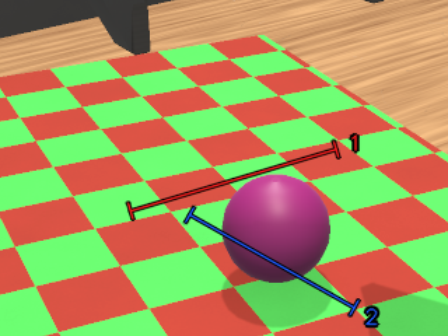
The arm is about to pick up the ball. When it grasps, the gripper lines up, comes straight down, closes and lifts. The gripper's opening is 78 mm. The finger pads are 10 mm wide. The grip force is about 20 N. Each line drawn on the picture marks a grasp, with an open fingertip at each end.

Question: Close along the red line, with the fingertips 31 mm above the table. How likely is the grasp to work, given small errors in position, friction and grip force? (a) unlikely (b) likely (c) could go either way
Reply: a
